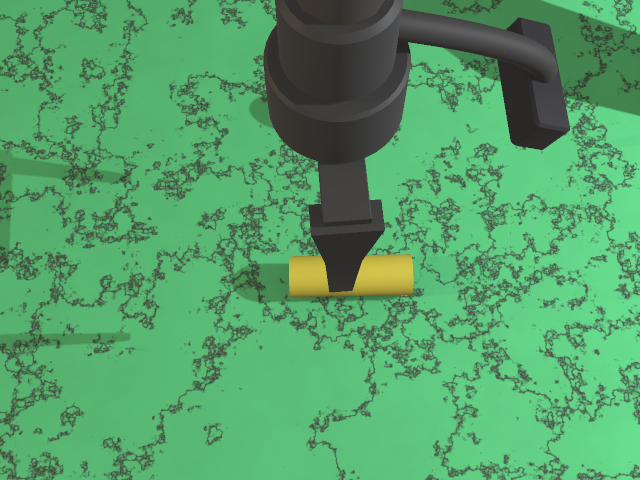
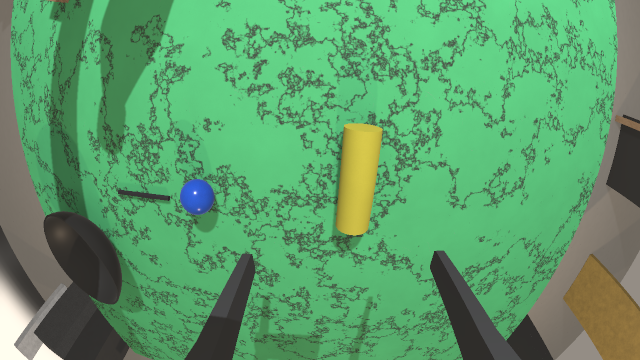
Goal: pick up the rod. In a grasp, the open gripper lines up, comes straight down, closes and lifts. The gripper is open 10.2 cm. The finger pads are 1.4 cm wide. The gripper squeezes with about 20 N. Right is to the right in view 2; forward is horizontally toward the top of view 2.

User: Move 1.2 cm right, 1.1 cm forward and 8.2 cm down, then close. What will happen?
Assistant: It's held firmly, and lifts cleanly.

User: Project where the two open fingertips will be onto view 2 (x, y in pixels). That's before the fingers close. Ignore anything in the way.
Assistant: (291, 183) and (414, 182)

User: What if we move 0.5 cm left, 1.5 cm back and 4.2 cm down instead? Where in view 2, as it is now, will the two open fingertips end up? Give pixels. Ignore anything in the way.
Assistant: (262, 238) and (401, 237)

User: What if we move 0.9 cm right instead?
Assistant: (268, 262) and (445, 257)

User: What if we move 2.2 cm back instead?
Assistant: (259, 287) and (423, 284)

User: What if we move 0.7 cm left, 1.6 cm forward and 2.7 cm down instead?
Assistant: (249, 212) and (413, 211)

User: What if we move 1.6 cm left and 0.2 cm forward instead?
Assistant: (227, 257) and (407, 257)

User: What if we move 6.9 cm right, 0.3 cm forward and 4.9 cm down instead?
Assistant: (366, 213) and (486, 208)

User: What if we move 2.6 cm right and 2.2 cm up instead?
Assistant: (294, 294) and (484, 279)

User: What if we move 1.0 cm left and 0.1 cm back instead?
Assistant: (238, 261) and (416, 261)
